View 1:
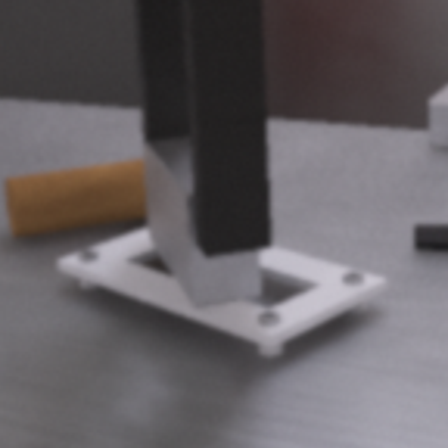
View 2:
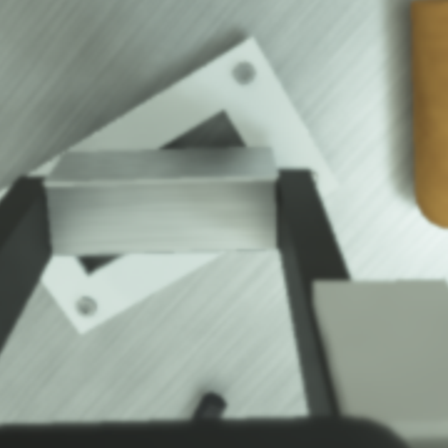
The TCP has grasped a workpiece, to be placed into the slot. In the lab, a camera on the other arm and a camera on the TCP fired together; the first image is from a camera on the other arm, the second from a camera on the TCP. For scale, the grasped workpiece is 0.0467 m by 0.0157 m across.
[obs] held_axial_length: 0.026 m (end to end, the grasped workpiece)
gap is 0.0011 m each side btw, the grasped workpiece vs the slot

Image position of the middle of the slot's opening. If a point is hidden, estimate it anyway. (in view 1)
[219, 272]

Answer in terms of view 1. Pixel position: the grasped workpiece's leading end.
[201, 267]

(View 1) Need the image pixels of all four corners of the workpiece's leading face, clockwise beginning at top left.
[152, 241], [206, 234], [257, 297], [195, 307]

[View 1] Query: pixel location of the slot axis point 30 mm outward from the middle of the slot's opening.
[212, 150]

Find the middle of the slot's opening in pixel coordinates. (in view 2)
[153, 195]

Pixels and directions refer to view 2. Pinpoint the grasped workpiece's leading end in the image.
[170, 181]

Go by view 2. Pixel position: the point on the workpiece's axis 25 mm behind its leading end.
[162, 215]

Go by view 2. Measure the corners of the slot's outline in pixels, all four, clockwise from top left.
[44, 216], [224, 108], [264, 174], [87, 277]

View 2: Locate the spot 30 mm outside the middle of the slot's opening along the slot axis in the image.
[141, 239]

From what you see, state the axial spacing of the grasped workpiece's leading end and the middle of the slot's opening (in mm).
0.1 mm

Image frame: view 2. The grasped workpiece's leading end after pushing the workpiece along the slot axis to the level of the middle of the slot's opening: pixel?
[170, 181]

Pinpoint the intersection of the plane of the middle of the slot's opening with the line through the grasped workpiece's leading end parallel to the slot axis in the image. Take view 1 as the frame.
[201, 268]

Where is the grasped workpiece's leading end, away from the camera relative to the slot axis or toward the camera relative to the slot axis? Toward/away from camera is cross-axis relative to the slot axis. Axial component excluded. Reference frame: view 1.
Away

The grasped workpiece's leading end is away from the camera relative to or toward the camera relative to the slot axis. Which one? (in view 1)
Away

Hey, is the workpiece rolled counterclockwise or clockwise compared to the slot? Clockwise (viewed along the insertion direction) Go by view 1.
Clockwise

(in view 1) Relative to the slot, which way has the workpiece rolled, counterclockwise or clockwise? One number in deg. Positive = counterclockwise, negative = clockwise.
-30
